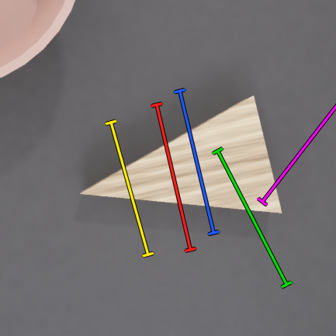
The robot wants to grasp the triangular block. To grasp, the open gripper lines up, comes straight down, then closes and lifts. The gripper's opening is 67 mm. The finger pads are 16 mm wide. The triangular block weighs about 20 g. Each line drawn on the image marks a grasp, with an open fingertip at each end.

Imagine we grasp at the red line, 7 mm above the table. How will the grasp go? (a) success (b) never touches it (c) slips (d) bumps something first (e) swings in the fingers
a
